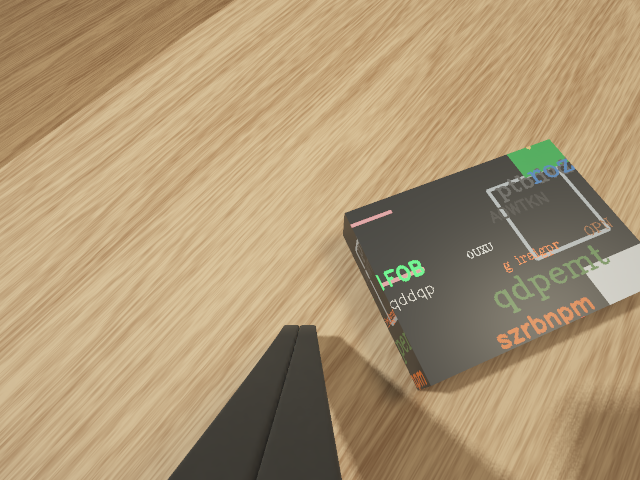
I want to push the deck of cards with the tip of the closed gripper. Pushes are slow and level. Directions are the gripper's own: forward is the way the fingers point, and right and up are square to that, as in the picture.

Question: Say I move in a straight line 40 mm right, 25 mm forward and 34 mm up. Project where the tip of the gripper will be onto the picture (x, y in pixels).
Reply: [404, 225]

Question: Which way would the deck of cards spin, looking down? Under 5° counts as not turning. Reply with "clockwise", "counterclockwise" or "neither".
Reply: clockwise
